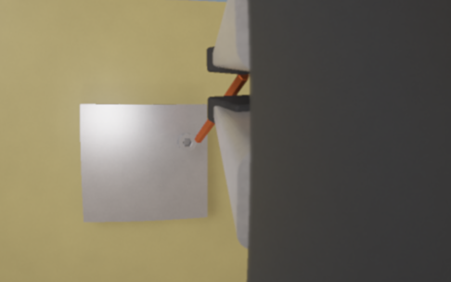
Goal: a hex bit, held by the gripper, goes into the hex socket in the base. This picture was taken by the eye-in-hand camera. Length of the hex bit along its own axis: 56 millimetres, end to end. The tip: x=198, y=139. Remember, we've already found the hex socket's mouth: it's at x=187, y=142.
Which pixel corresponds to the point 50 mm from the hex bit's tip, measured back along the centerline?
x=237, y=85
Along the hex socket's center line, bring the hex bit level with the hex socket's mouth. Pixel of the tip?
x=187, y=134
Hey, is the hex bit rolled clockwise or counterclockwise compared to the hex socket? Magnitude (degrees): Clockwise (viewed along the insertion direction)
Hard to tell from this view: probably between 18° clockwise and 14° counterclockwise. A closer look or another angle would help.
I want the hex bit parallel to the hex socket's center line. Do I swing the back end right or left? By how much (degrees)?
left, 2°
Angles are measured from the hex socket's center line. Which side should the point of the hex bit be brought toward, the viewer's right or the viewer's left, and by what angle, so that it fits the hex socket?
The viewer's right, 2°
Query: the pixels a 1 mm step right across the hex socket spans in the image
2.1
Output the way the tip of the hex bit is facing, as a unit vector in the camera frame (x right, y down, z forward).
[-0.21, 0.52, 0.83]
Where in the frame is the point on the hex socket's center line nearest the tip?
x=198, y=148
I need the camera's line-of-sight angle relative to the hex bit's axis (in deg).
24°
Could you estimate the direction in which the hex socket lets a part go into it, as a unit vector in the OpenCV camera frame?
[-0.20, 0.12, 0.97]
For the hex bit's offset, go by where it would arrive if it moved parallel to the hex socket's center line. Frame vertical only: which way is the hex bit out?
Toward the top
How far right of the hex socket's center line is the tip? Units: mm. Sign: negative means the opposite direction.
-0.3
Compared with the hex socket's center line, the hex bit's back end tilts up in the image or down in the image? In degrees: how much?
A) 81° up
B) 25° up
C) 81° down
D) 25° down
B
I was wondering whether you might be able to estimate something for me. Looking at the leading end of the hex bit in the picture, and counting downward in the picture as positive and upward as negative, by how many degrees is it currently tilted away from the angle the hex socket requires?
+25°
